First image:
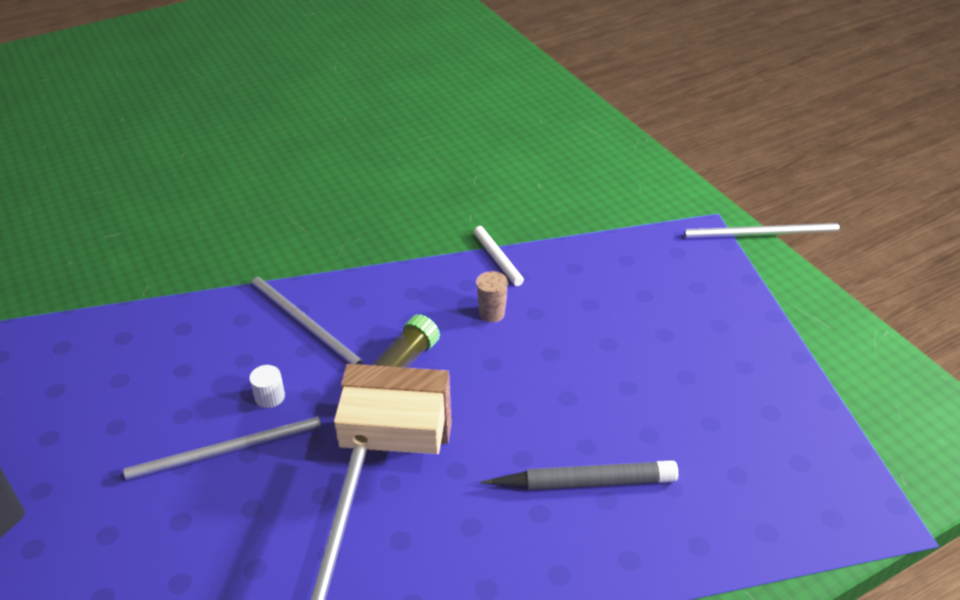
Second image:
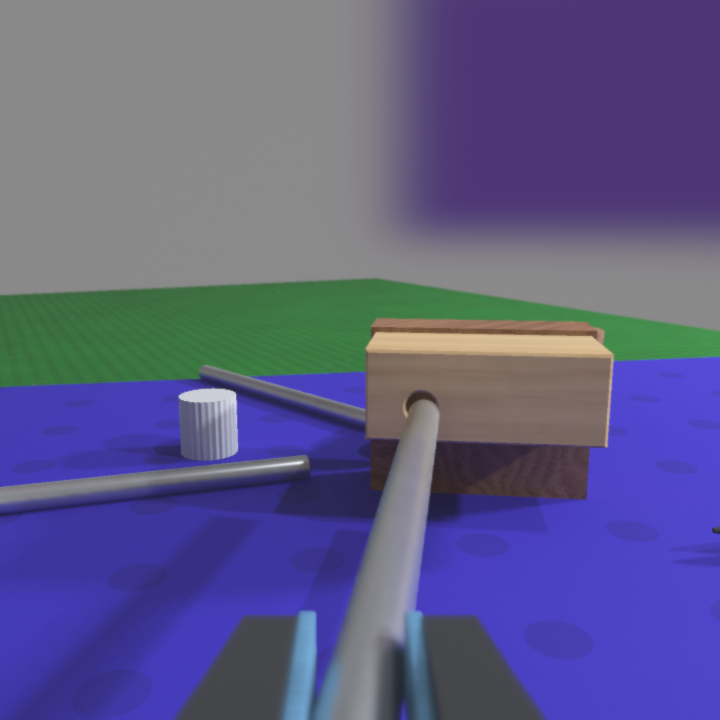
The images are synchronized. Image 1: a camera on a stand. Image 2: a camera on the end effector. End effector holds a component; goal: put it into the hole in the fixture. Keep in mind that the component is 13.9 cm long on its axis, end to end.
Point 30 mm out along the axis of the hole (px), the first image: (351, 475)
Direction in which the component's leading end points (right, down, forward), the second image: [0.14, -0.15, 0.98]
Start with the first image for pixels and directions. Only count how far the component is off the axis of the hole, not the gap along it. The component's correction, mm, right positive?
-1.1 mm
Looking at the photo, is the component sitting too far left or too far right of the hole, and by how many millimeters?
Too far right, 1.1 mm
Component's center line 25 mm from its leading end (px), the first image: (351, 477)
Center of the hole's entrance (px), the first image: (360, 439)
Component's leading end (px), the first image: (360, 448)
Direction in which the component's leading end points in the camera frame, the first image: [0.12, -0.64, 0.76]
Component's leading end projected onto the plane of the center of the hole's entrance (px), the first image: (362, 439)
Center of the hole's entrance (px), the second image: (420, 407)
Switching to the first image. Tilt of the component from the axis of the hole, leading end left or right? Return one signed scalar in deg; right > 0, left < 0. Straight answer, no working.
2
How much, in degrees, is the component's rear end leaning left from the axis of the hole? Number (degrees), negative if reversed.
2
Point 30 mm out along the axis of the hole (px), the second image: (416, 439)
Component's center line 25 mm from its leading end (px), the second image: (418, 437)
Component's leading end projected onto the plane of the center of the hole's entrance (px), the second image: (424, 407)
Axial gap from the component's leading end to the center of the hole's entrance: 7.3 mm
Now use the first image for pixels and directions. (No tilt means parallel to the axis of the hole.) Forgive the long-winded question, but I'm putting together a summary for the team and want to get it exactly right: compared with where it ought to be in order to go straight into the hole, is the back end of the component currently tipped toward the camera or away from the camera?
Toward
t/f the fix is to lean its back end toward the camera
false
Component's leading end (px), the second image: (424, 414)
